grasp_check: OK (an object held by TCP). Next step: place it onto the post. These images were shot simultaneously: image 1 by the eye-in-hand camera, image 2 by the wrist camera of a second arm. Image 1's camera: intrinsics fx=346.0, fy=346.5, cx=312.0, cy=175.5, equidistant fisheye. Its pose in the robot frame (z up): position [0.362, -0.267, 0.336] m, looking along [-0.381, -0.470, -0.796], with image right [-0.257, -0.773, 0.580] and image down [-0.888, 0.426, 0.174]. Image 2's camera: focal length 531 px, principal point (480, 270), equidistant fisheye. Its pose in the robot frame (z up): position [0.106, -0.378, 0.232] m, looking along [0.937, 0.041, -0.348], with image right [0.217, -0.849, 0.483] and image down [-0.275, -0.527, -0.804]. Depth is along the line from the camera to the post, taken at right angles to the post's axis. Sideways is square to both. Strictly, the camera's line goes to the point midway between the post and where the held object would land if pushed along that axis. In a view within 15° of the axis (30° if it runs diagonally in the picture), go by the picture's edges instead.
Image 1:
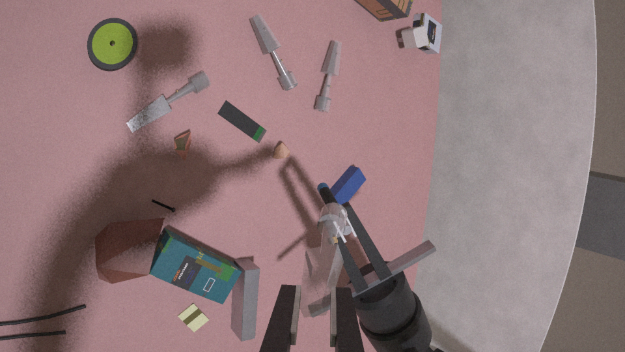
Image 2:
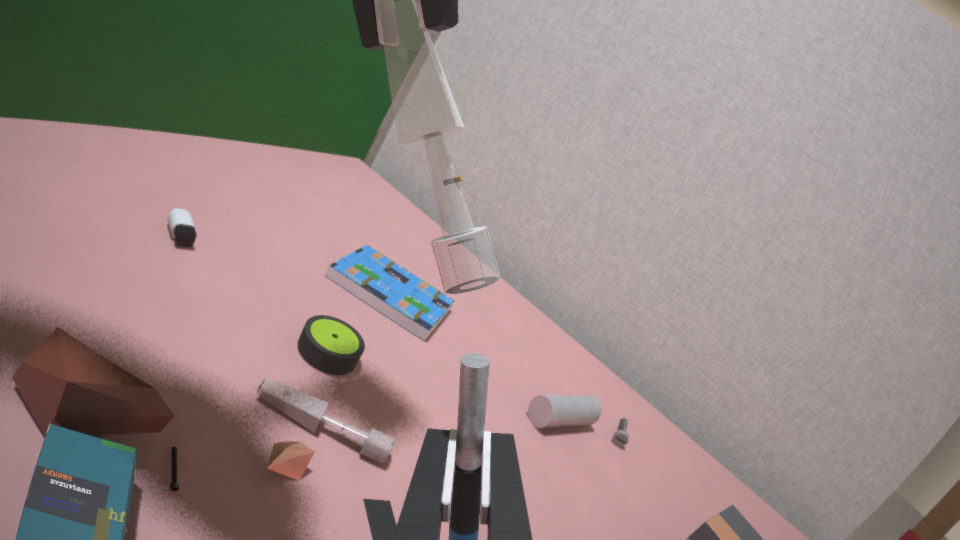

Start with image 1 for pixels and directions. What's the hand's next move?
Tilt the object's rear end 18° to the right and 11° further from the camera, pivoting on its leading end. Shift the object 2.1 mm to the right and 24.9 mm further from the camera. Then slide it straight on.
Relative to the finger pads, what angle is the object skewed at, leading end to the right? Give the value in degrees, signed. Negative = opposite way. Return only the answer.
+7
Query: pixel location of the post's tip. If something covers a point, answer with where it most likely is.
(346, 230)
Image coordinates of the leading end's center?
(333, 214)
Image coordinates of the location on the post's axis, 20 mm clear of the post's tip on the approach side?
(355, 246)
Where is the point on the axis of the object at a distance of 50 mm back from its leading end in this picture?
(323, 260)
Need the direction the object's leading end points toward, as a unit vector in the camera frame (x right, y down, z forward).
[0.16, -0.38, 0.91]
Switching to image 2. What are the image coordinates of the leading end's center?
(472, 285)
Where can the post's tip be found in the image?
(475, 360)
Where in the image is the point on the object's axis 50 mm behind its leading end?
(428, 122)
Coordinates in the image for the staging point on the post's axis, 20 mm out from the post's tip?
(479, 291)
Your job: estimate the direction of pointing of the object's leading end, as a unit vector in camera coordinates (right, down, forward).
[0.25, 0.95, 0.16]
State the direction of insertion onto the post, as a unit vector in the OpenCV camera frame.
[-0.06, 0.93, 0.35]
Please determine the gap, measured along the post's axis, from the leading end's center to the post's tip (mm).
11.3 mm
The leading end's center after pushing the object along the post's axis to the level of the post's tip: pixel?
(470, 319)
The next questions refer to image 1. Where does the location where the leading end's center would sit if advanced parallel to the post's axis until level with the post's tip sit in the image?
(329, 206)
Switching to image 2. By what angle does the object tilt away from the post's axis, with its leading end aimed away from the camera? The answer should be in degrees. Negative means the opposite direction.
-11
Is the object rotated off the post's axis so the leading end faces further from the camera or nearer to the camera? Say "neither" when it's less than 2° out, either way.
Nearer
